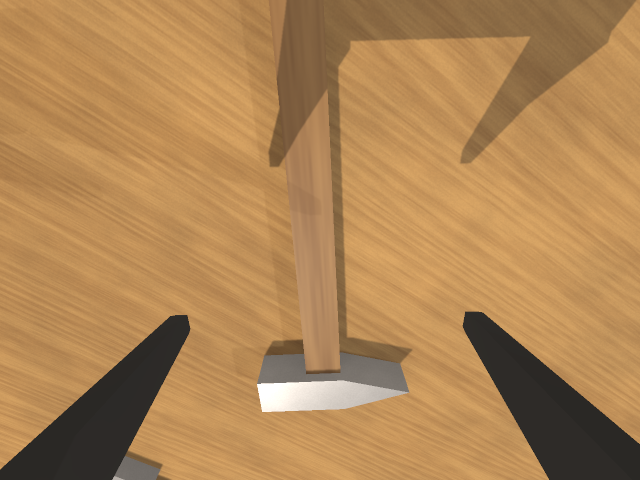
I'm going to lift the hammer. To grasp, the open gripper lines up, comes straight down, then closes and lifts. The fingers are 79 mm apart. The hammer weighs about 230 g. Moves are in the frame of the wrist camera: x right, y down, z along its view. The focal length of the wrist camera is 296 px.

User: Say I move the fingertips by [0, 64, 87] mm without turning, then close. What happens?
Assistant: It slips out as the fingers close.

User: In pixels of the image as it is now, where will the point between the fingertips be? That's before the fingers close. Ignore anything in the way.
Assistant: [322, 389]

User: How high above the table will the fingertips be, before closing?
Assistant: 8 mm

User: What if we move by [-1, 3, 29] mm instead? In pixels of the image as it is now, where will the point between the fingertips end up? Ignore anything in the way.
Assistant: [322, 307]

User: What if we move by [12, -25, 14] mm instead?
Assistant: [359, 233]

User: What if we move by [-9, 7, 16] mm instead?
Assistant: [297, 329]
